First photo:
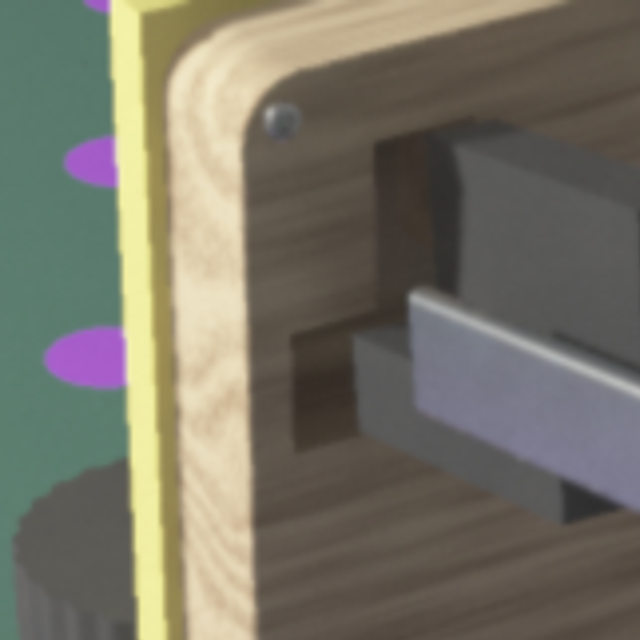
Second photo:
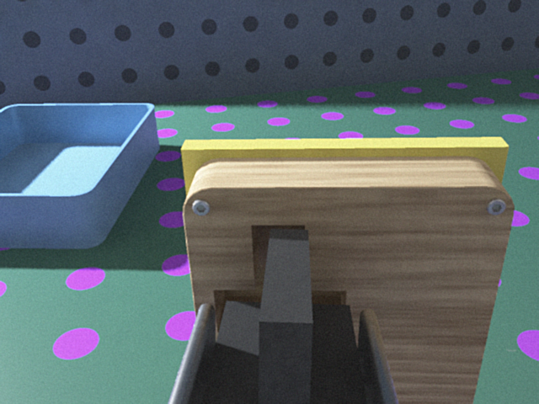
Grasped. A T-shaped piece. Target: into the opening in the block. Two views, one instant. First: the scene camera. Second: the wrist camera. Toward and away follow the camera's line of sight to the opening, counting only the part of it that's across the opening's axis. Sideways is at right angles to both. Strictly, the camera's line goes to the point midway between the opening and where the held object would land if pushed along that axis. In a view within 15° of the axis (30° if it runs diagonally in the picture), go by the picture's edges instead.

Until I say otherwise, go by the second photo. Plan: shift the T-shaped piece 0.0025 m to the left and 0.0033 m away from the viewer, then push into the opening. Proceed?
Not yet. Swing the T-shaped piece's tail end 10 degrees away from the viewer, pivoting on its leading end. Then make that move, and guide it straight in.
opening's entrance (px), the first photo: (425, 275)
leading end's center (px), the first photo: (469, 264)
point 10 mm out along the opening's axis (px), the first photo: (468, 305)
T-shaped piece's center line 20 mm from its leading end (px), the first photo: (558, 300)
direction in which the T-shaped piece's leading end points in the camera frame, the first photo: [-0.51, -0.37, 0.78]
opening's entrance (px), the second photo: (279, 282)
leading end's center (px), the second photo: (288, 286)
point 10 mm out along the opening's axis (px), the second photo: (278, 305)
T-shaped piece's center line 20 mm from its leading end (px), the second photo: (286, 326)
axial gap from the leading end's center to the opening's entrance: 0.0060 m
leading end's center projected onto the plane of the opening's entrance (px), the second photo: (288, 273)
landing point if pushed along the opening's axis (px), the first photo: (443, 246)
